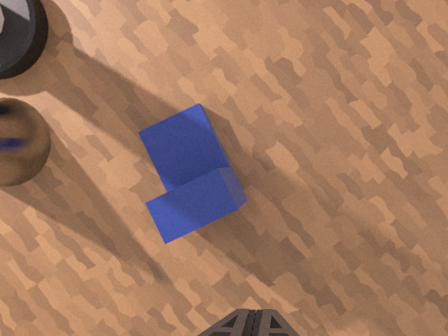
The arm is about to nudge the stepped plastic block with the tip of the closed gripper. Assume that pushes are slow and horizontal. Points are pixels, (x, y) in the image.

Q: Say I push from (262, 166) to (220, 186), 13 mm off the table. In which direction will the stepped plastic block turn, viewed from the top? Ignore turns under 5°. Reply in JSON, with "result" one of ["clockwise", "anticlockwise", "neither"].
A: {"result": "clockwise"}
